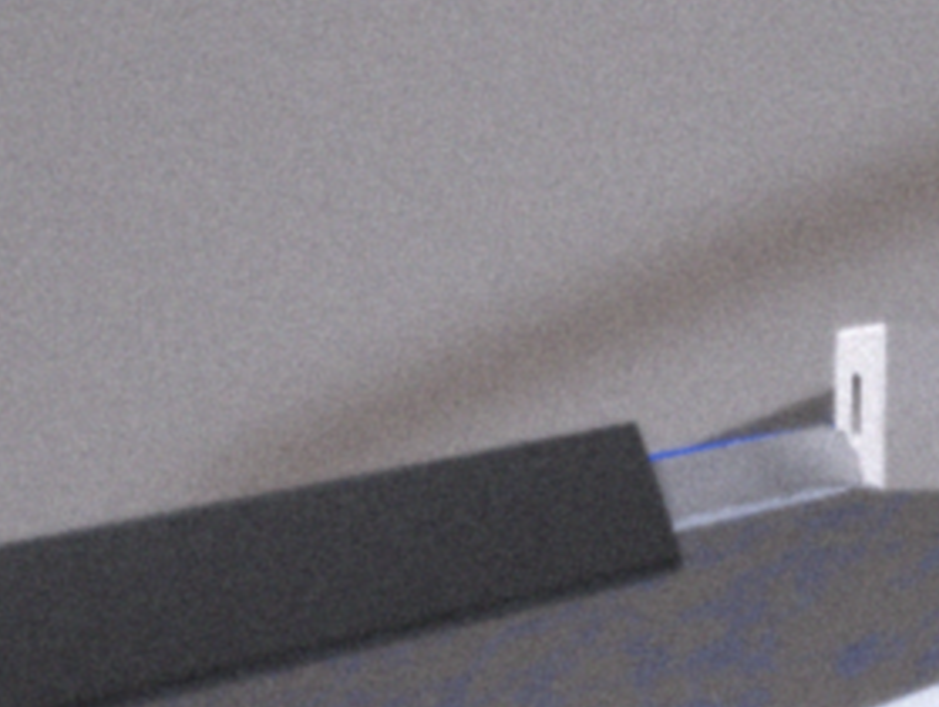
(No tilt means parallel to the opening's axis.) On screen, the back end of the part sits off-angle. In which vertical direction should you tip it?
Up
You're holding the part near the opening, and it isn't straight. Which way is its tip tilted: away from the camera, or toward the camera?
away
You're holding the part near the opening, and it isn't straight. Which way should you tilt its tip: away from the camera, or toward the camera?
toward
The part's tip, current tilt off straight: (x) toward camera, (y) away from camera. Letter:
y
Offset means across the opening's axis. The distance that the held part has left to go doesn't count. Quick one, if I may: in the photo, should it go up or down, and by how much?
Up, 3.4 mm
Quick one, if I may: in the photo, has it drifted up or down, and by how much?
Down, 3.4 mm
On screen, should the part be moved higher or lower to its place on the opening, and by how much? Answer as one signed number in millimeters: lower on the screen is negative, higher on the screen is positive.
+3.4 mm
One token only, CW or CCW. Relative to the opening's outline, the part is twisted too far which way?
CCW
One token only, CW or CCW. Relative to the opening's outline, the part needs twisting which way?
CW
